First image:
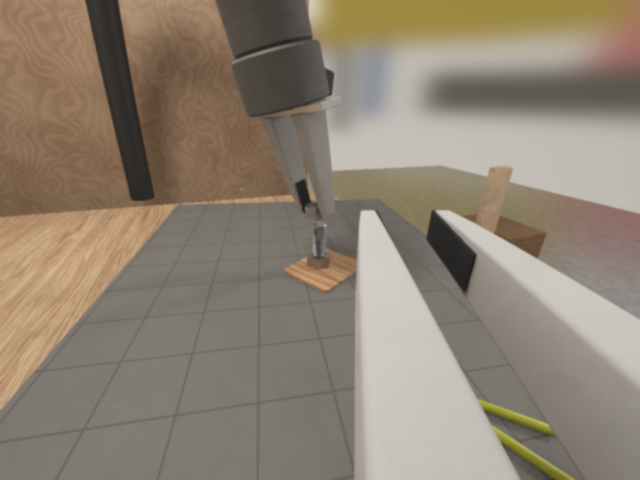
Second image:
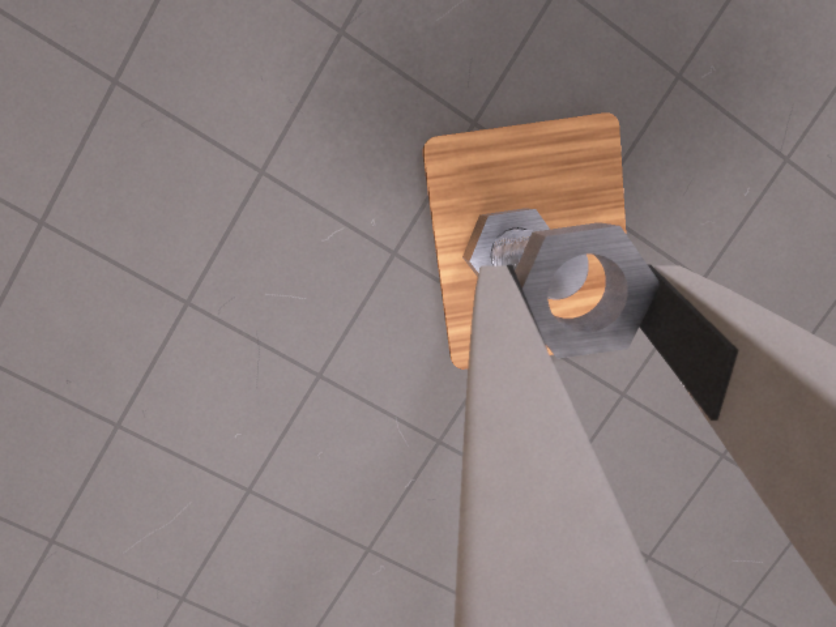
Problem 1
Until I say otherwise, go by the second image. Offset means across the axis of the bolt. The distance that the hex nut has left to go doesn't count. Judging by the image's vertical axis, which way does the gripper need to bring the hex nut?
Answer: Up

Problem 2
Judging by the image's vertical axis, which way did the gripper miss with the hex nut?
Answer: Down

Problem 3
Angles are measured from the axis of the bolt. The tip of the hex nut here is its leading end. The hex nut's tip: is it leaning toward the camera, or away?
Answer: away

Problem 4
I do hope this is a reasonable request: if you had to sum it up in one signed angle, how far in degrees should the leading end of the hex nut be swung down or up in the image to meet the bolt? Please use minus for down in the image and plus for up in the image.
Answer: -3°
